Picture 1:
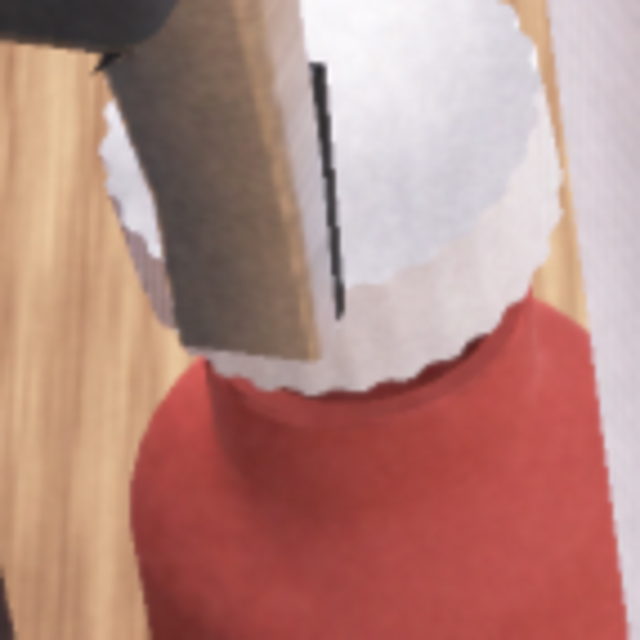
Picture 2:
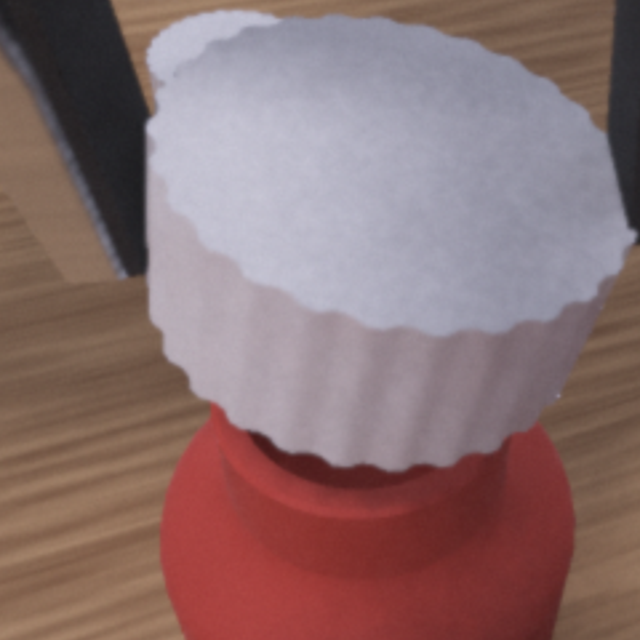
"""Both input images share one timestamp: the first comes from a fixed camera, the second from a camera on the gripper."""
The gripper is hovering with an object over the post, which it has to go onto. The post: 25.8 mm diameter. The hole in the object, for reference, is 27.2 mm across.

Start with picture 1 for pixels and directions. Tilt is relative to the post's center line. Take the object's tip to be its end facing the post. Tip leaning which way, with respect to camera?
Away from the camera.

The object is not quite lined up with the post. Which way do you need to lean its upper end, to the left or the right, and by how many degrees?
To the right, 4.4°

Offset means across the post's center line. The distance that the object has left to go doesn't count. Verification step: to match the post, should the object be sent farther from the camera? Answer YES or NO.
YES

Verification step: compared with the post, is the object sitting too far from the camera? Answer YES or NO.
NO
